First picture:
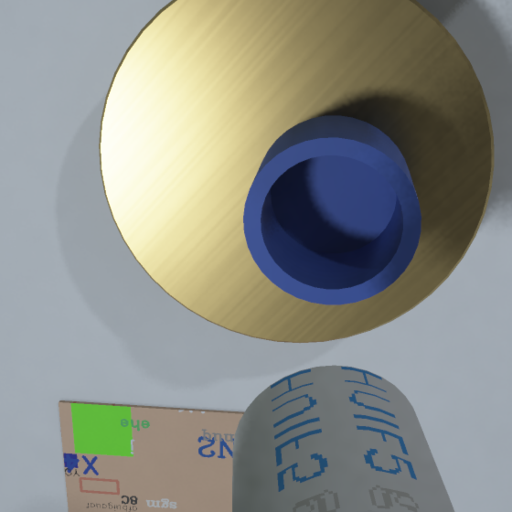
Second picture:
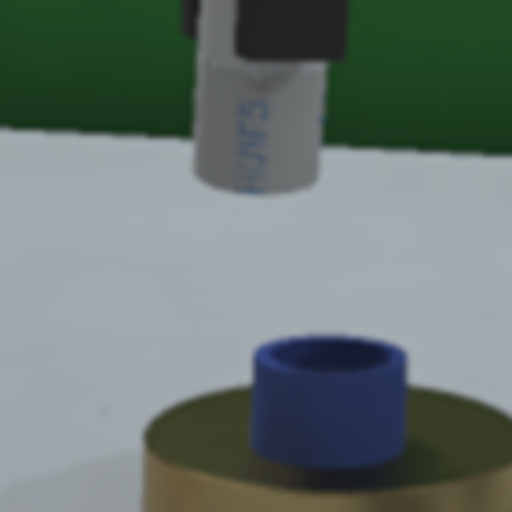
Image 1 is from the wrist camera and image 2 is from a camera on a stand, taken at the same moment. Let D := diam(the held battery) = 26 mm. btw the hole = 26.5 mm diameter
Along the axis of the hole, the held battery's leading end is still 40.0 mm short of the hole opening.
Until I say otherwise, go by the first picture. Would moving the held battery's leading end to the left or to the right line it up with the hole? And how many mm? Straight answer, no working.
Left, 1.1 mm

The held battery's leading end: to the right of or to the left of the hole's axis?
Right

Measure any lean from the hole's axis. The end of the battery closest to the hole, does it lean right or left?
It leans left.

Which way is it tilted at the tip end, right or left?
left

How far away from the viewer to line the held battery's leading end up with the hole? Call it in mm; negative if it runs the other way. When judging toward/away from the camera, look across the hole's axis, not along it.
-17.8

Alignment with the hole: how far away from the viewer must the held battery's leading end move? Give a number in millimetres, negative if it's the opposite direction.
-17.8
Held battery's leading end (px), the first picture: (327, 446)
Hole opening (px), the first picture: (331, 224)
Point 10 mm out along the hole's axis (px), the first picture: (330, 244)
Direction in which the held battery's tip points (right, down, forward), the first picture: [-0.08, -0.30, 0.95]
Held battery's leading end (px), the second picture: (255, 175)
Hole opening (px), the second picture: (331, 354)
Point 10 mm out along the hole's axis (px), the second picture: (332, 309)
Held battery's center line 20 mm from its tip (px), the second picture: (261, 84)
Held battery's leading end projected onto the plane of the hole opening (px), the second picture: (250, 360)
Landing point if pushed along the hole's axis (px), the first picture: (333, 311)
